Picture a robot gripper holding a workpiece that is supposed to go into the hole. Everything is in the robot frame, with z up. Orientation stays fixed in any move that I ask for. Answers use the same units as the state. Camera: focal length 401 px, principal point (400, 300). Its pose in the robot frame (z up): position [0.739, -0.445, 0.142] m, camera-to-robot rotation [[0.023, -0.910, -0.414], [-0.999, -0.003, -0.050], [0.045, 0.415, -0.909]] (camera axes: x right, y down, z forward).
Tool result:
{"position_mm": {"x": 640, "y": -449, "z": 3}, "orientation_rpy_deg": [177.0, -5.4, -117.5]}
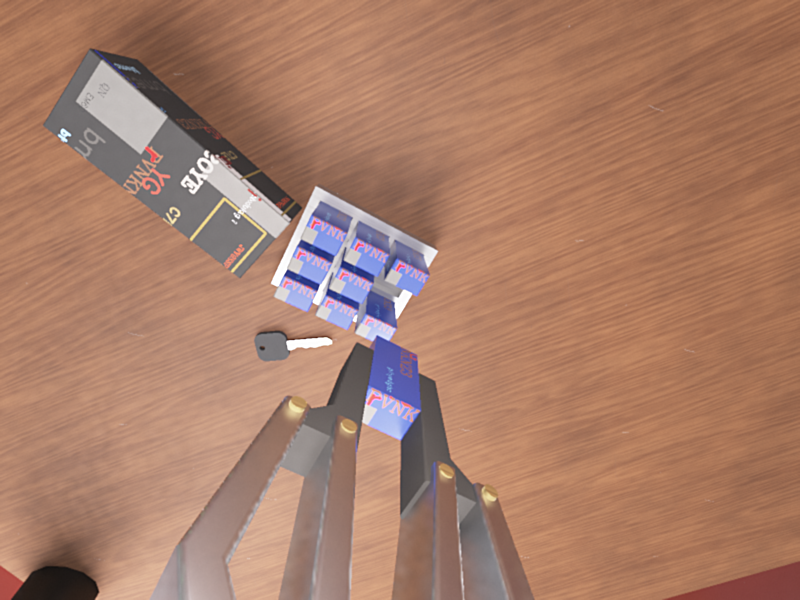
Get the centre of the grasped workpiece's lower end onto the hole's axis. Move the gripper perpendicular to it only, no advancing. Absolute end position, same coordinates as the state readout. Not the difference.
{"x": 642, "y": -451, "z": 3}
